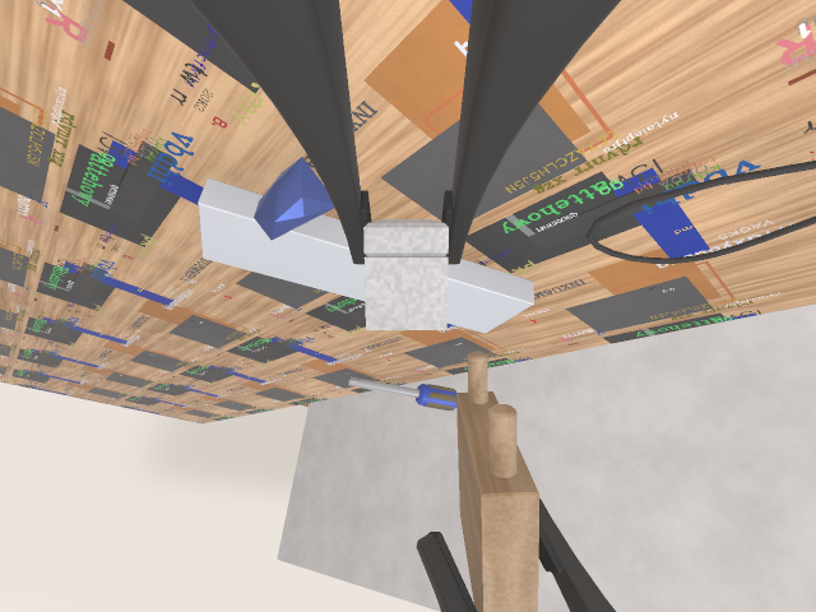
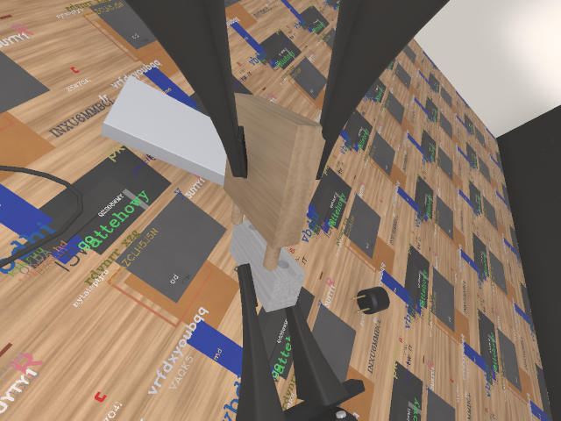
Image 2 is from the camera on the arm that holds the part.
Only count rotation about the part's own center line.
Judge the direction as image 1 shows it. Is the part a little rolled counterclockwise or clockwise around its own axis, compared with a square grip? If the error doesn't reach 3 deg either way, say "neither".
Clockwise
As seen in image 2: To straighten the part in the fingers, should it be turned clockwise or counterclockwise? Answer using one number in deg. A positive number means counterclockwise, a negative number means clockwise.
-30
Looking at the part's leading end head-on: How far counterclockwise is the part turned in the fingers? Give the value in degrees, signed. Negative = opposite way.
-30
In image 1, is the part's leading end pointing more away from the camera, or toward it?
Toward
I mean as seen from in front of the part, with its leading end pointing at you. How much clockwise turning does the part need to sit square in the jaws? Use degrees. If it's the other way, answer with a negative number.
-30
